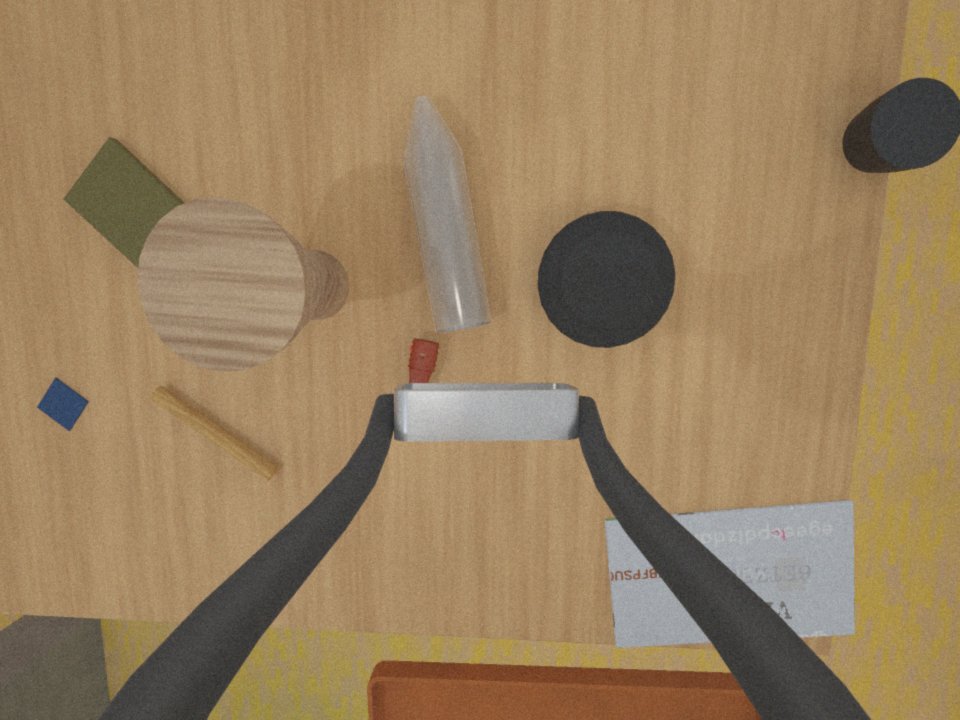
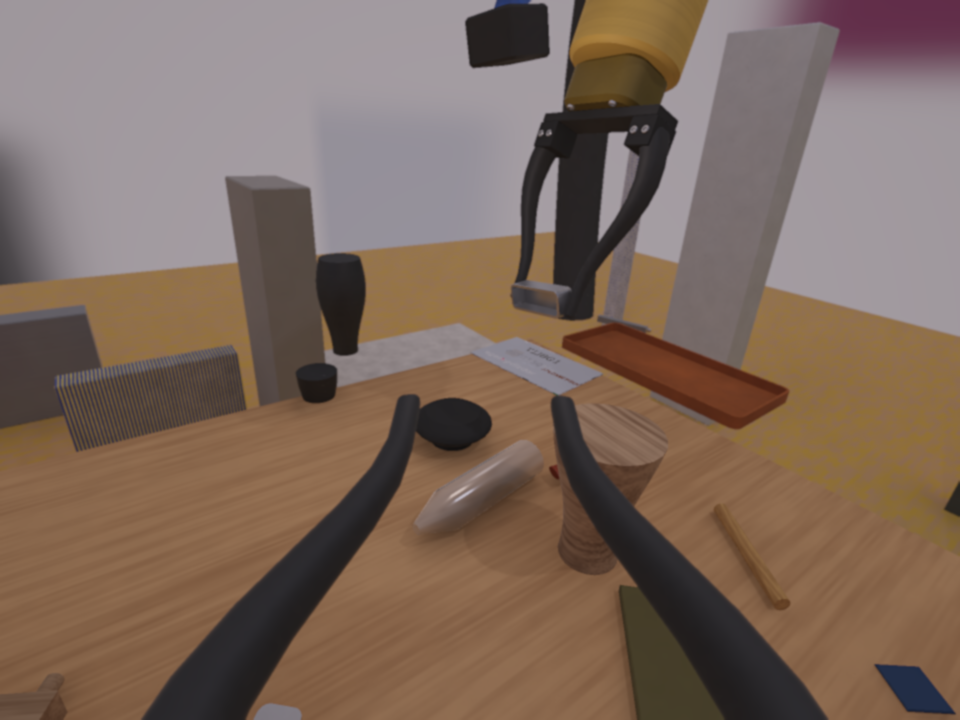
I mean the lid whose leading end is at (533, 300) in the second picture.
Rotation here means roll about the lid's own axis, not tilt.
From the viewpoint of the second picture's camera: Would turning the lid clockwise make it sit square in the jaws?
Yes
